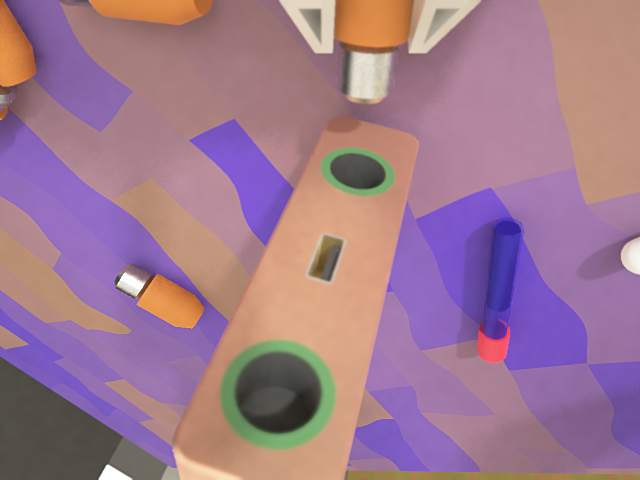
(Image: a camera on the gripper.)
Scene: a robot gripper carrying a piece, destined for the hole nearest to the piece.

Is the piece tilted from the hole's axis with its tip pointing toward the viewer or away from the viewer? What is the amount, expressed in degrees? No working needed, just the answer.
Toward, 8°

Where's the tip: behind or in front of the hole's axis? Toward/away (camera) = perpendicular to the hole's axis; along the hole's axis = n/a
Behind

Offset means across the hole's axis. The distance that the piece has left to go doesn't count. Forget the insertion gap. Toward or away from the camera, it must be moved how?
Toward the camera
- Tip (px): [363, 95]
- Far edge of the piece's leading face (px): [365, 88]
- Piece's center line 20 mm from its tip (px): [372, 6]
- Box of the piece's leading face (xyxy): [344, 88, 383, 103]
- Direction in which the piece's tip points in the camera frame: [-0.04, 0.78, 0.62]
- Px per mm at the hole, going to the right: 3.9
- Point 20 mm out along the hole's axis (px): [374, 100]
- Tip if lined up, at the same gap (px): [370, 117]
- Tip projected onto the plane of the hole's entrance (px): [352, 148]
